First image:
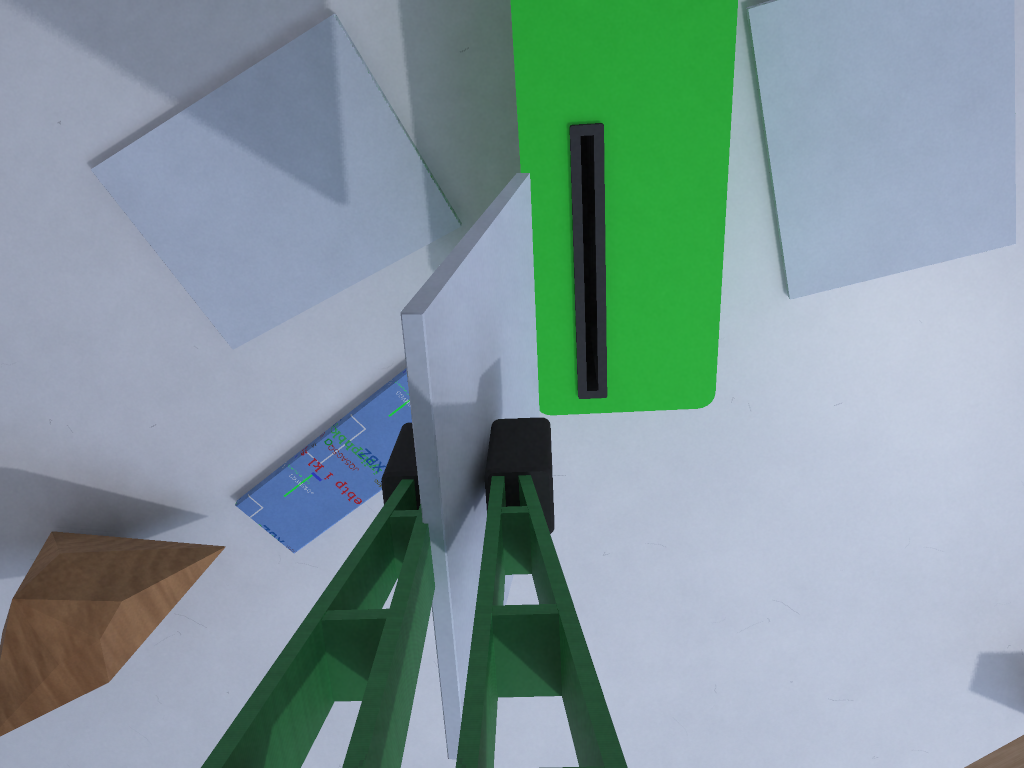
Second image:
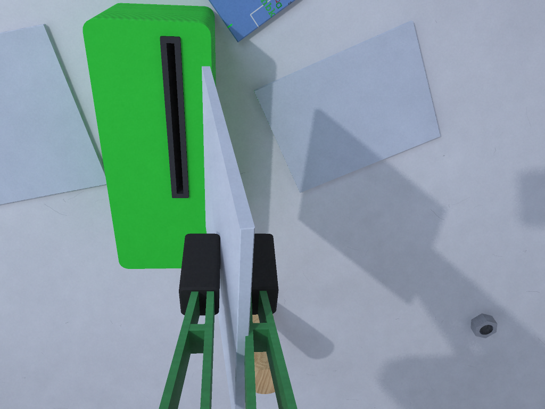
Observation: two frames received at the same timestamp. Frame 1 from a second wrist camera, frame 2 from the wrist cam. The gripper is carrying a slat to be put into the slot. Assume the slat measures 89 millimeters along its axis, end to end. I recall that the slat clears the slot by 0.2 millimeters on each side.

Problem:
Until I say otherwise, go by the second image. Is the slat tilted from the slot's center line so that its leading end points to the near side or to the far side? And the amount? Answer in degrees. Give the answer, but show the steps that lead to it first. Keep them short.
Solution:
Leading end at (207, 154)
50 mm back along its center line: (222, 238)
If it were straight, that would be at (199, 226)
The difference has a component of 8.3 px to the far side
At about 2.87 px/mm, that's 8.3 / 2.87 = 2.9 mm
Its back end leans asin(2.9 / 50) = 3° that way, so its leading end points to the near side
Answer: near side, 3°

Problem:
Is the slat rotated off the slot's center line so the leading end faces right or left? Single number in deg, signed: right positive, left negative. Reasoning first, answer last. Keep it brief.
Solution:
Leading end at (207, 154)
50 mm back along its center line: (222, 238)
If it were straight, that would be at (199, 226)
The difference has a component of 25.4 px right
At about 3.44 px/mm, that's 25.4 / 3.44 = 7.4 mm
Its back end leans asin(7.4 / 50) = 9° that way, so its leading end points left
Answer: -9
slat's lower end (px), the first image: (530, 328)
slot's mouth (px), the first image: (590, 272)
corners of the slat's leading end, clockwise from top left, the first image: (516, 173), (530, 173), (541, 463), (530, 462)
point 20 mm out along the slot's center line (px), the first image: (595, 304)
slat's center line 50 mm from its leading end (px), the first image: (490, 429)
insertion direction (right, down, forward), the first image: [0.02, -0.48, 0.88]
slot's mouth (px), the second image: (175, 125)
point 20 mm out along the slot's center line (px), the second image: (170, 142)
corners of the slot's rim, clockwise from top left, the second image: (166, 43), (174, 43), (183, 193), (176, 193)
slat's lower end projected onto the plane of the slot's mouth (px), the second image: (210, 125)
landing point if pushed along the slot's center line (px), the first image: (530, 276)

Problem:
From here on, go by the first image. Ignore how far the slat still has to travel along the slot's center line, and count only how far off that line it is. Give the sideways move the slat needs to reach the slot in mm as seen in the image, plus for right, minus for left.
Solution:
+15.3 mm
